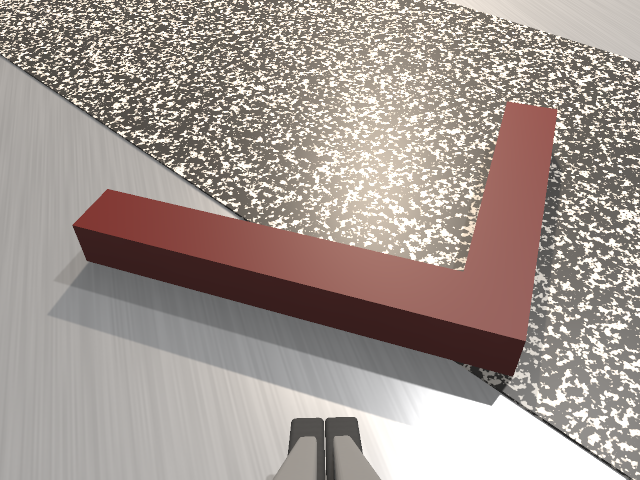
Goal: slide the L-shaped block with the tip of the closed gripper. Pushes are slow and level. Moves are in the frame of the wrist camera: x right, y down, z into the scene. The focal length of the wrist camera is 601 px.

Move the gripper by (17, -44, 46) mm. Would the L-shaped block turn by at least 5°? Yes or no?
No
